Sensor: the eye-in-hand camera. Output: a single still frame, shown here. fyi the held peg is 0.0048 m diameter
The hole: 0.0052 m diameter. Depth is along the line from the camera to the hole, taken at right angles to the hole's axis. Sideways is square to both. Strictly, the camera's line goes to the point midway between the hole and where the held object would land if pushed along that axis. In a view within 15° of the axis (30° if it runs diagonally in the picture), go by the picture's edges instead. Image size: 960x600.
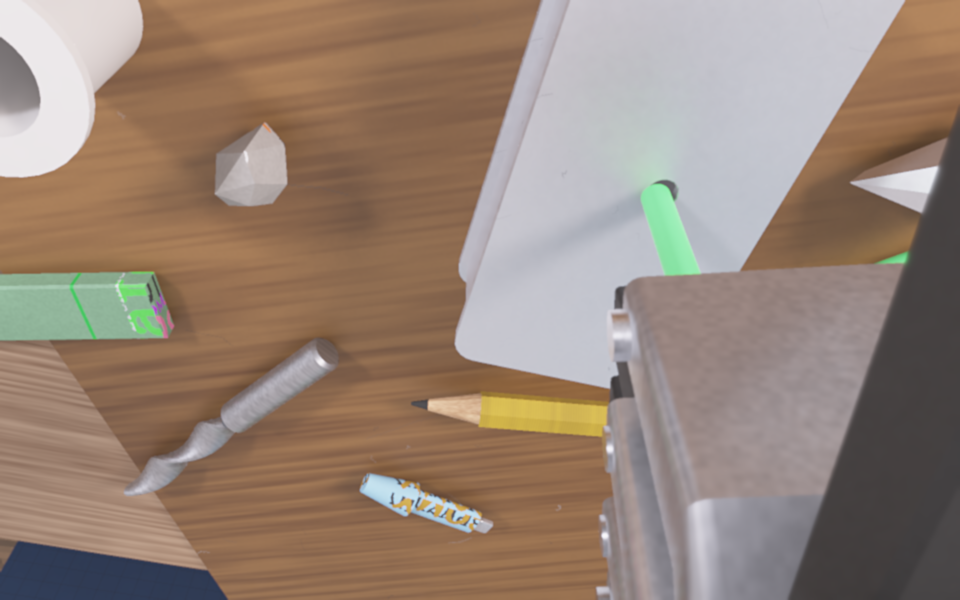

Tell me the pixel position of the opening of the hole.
[662, 194]

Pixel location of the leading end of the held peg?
[655, 196]

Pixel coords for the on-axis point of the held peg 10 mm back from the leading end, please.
[666, 229]

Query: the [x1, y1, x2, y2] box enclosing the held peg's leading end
[641, 184, 670, 209]

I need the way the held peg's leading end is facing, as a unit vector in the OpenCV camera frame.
[0.01, -0.62, 0.78]

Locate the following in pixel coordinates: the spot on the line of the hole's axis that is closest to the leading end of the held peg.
[662, 194]

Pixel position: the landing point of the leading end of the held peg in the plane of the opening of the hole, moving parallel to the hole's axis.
[655, 196]
